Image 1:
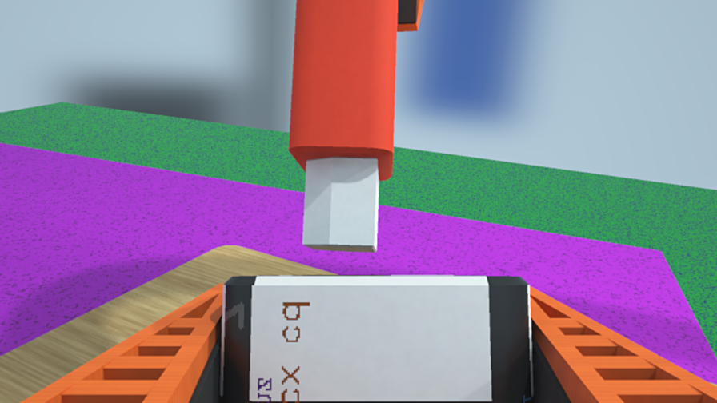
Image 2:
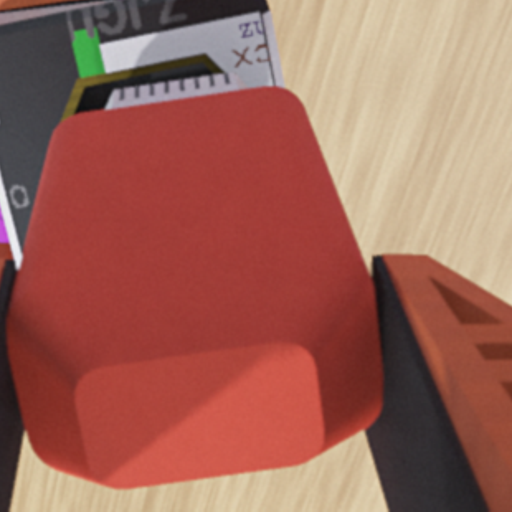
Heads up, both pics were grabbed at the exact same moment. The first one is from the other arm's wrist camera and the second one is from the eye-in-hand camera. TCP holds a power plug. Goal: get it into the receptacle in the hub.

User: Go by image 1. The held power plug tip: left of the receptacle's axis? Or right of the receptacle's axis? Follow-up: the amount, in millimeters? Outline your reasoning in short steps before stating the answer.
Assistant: Tip at (341, 249), receptacle at (341, 275)
Gap along the axis ≈ 3.9 mm
Pushed straight in, it lands at (341, 275)
Its miss has a component of 0.2 px left
Scale that way ≈ 6.95 px/mm
Offset = 0.2 / 6.95 = 0.0 mm
Answer: 0.0 mm

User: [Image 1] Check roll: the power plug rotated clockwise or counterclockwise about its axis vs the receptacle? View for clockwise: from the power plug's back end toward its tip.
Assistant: clockwise

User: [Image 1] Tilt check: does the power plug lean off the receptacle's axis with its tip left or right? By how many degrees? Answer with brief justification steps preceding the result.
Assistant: Tip at (341, 249)
30 mm back along its center line: (349, 54)
If it were straight, that would be at (342, 53)
The difference has a component of 7.3 px right
At about 6.51 px/mm, that's 7.3 / 6.51 = 1.1 mm
Its back end leans asin(1.1 / 30) = 2° that way, so its tip points left
Answer: 2° left

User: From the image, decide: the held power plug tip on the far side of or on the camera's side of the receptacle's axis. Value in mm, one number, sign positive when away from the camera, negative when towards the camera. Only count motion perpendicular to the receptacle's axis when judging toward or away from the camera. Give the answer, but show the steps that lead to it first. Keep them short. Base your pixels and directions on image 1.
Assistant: Image 1: tip at (341, 249), receptacle at (341, 275)
Image 2: tip at (181, 126), receptacle at (153, 121)
Let g be the gap along the axis, d the offset away from image 1's camera, and s the offset to the right in image 1
s ≈ 0.0 mm
In image 1 it looks 3.9 mm out along the axis: 1.0 g = 3.9
In image 2 it looks 2.8 mm across the axis (right is positive): 0.97 d + 0.26 s = 2.8
Solving: g = 3.9 mm, d = 2.9 mm
Answer: 2.9
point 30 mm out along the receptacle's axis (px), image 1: (342, 71)
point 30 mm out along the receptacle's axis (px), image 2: (150, 230)
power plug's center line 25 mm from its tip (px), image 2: (187, 227)
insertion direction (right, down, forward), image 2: [-0.01, -0.28, 0.96]
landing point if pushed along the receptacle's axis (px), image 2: (180, 115)
